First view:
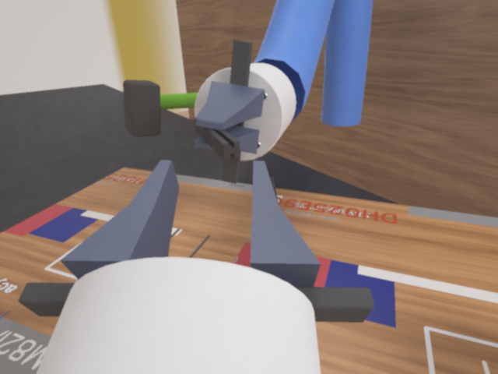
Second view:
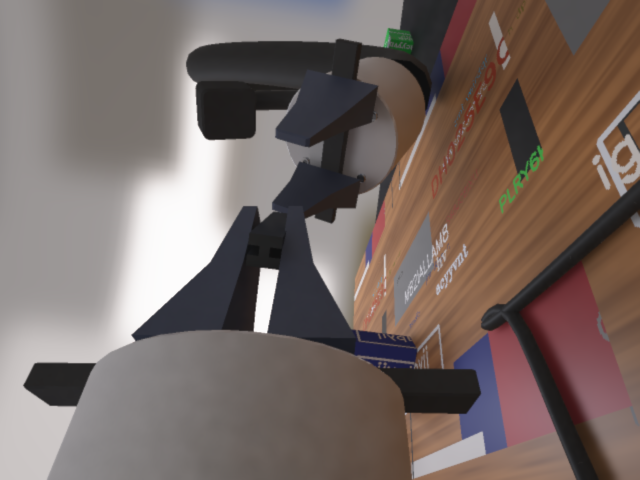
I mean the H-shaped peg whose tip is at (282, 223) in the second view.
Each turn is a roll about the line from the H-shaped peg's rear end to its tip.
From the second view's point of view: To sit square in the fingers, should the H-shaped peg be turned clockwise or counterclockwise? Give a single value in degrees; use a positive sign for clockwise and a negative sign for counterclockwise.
-8

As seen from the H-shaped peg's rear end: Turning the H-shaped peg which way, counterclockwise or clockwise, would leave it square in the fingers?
counterclockwise
